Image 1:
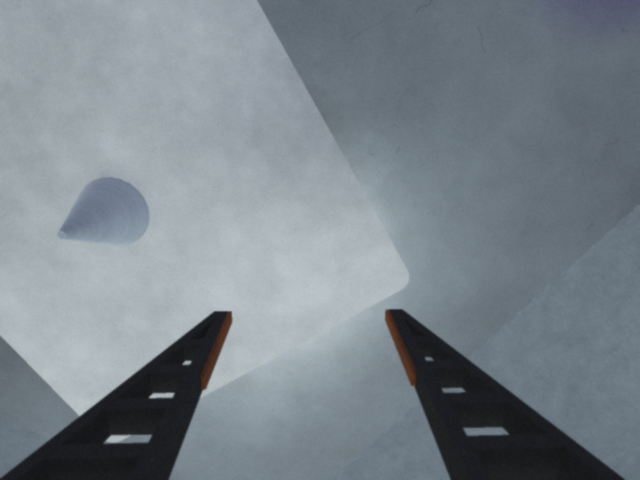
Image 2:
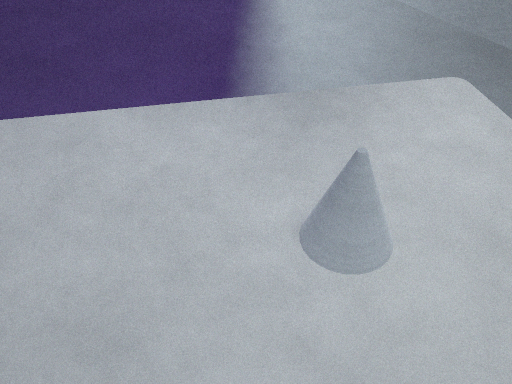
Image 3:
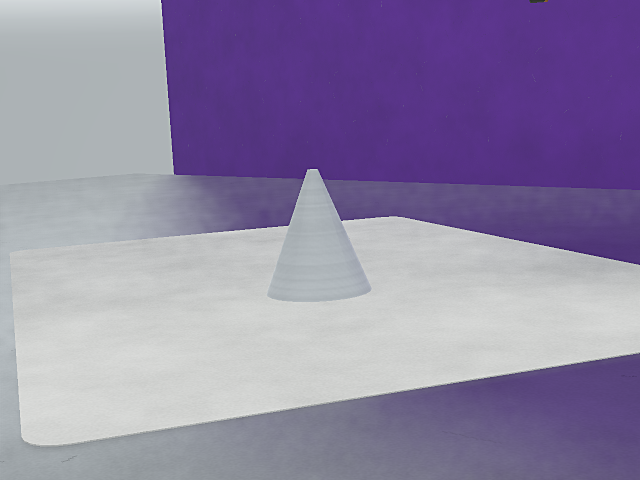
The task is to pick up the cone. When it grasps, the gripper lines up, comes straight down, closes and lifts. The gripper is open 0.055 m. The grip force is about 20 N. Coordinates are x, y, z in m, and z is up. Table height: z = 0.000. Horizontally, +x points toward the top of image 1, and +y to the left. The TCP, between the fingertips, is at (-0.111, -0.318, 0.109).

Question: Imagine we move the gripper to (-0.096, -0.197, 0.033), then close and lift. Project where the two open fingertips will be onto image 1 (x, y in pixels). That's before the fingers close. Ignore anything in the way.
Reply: (30, 225) and (134, 224)

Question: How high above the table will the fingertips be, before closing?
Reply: 0.033 m

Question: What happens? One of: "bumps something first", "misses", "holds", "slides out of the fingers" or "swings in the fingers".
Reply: holds

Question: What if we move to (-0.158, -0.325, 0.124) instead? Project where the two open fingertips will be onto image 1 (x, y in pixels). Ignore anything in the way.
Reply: (252, 453) and (405, 450)

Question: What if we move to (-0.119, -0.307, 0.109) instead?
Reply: (200, 336) and (351, 334)
